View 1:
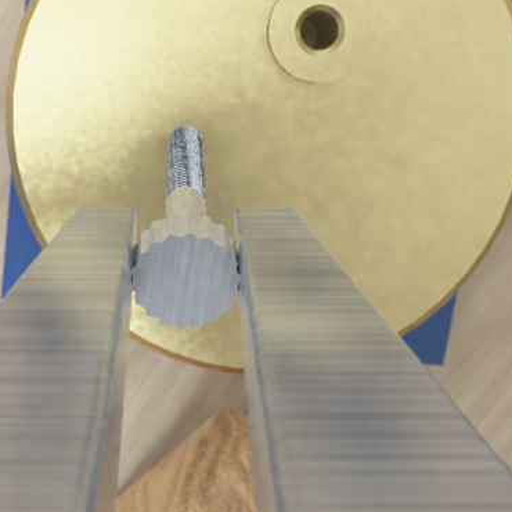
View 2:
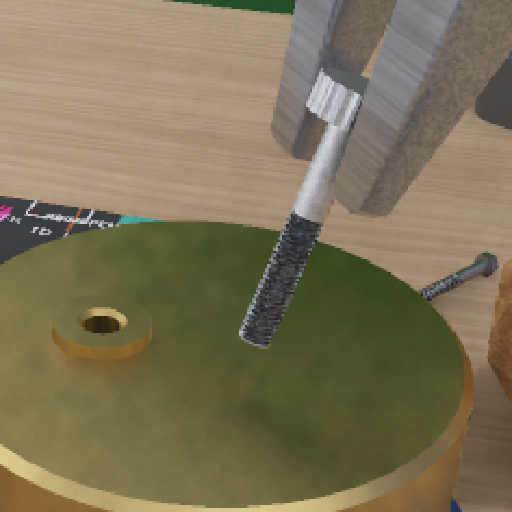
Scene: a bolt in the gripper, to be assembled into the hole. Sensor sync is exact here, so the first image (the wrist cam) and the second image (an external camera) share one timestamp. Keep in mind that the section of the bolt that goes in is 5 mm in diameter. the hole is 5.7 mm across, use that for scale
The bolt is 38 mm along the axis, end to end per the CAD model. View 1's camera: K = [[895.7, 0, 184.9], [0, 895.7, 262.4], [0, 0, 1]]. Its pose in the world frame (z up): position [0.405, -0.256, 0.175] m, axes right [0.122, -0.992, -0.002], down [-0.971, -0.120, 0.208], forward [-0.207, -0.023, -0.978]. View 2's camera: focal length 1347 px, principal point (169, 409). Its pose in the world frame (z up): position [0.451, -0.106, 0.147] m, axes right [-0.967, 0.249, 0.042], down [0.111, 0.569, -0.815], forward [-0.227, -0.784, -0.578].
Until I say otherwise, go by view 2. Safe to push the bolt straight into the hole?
No. Swing the bolt's rear end 18 deg left and 8 deg toward the camera, pivoting on its tip. Shift the bolt 22.1 mm left and 11.8 mm away from the camera. Then slide it straight in.
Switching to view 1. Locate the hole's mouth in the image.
(320, 30)
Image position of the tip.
(185, 141)
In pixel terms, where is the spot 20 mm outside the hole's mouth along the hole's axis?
(343, 23)
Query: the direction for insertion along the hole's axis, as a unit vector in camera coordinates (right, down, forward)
[0.00, -0.21, 0.98]
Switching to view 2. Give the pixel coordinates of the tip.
(254, 339)
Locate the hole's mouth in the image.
(102, 320)
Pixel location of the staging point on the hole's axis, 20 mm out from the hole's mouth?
(103, 199)
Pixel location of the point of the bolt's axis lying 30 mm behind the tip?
(340, 141)
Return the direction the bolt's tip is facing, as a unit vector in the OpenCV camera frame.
[-0.35, 0.83, 0.44]
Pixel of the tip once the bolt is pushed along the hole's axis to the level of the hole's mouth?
(251, 372)
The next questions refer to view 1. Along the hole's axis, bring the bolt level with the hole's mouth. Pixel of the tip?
(185, 138)
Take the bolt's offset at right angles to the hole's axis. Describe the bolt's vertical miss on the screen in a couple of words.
Too far down
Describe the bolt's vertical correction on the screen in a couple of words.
Move it up
